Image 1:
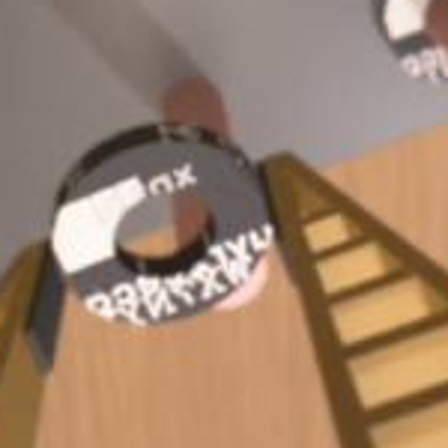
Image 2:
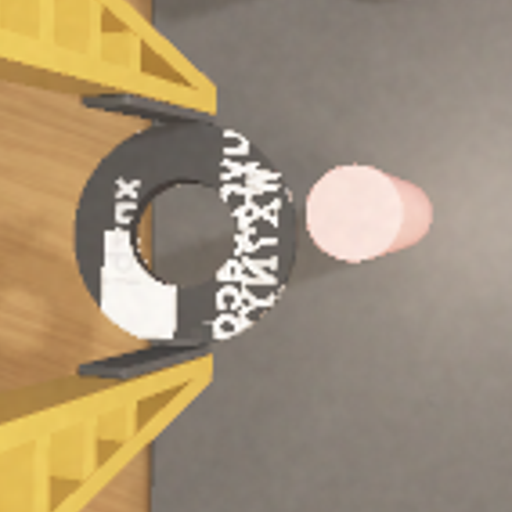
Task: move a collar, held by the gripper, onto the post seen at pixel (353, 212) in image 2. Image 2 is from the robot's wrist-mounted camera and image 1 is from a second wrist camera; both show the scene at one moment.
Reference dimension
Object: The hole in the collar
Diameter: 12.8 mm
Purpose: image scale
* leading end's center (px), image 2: [189, 235]

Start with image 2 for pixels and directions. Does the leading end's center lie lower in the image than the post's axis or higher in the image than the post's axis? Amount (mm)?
2.8 mm lower
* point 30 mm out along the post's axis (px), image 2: [309, 211]
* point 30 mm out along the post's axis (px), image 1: [251, 429]
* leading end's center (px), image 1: [157, 213]
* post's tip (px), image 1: [222, 271]
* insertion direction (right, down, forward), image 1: [-0.05, -0.32, 0.95]
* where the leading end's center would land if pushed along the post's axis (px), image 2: [213, 234]
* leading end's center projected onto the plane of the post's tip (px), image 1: [154, 171]

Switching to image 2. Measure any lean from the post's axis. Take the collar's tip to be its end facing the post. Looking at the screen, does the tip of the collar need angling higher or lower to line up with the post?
Higher
